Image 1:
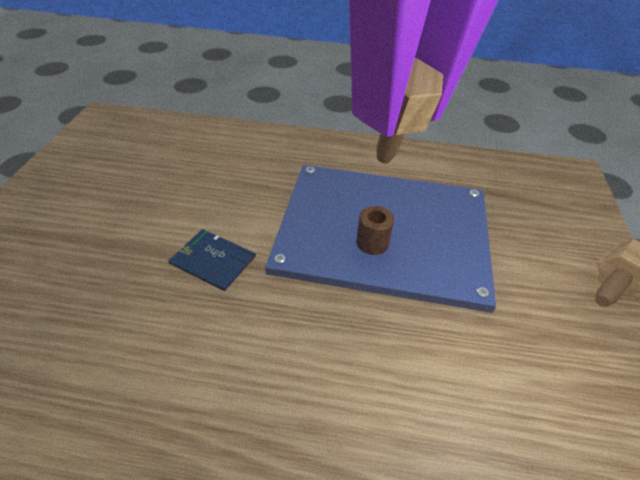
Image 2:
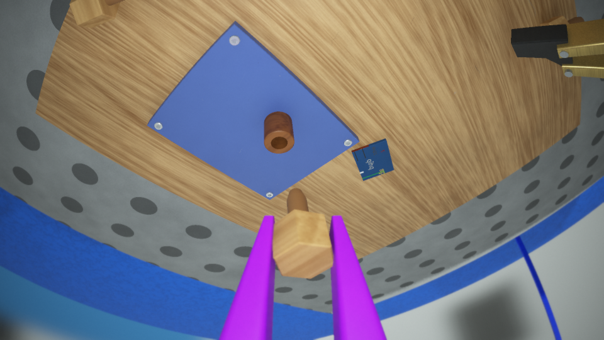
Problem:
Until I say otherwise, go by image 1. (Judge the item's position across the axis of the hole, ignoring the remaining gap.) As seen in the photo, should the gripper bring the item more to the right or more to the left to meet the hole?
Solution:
It should bring it more to the right.
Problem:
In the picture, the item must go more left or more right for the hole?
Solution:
More right
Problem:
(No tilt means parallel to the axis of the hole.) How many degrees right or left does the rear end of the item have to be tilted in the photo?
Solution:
8° left.
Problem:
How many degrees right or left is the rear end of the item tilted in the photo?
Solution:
8° right.
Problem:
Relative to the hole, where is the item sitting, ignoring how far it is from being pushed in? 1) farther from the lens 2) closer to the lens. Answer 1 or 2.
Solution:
2
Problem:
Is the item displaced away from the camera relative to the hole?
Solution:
No
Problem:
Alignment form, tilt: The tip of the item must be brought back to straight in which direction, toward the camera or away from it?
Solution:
The tip must be brought back 8° toward the camera.
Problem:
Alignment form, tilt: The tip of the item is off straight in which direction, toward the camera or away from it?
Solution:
The tip is off straight by 8° away from the camera.
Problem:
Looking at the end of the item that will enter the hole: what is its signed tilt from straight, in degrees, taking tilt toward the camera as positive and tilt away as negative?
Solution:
-8°
